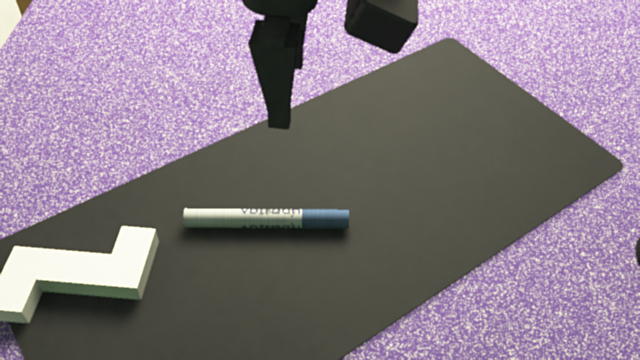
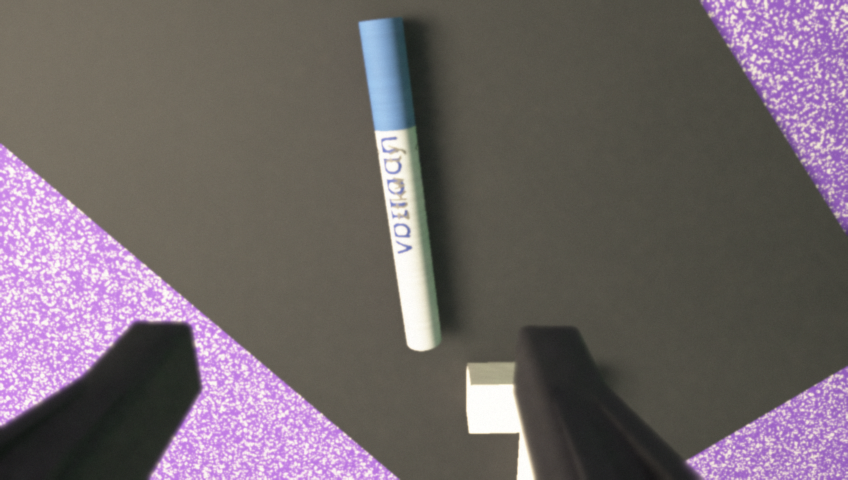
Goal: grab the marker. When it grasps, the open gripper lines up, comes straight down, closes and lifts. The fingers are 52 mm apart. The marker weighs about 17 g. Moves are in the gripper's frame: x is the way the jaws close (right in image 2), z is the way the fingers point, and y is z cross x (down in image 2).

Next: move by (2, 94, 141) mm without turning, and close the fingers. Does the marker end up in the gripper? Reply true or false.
false

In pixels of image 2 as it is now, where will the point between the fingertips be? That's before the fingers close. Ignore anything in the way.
(400, 354)

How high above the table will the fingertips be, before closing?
8 mm
